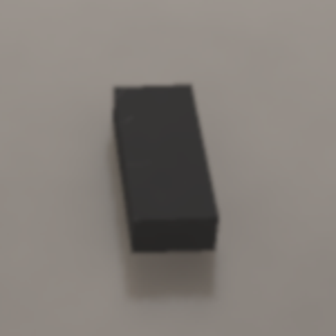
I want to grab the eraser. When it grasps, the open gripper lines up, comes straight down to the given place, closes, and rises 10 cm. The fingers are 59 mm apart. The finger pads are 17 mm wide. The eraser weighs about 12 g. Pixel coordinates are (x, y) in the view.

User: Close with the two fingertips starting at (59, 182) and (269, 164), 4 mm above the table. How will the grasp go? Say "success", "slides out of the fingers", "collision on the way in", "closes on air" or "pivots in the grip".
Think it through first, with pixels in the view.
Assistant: Way in: clear.
The fingers overlap it by 8 mm from their tips.
Width at the pads: 23 mm
Once gripped, the pads press on it head-on.
Weight: about 12 g
Center of mass: (162, 165), 1 mm horizontally from the middle of where it's gripped
The pads can hold that.
Answer: success
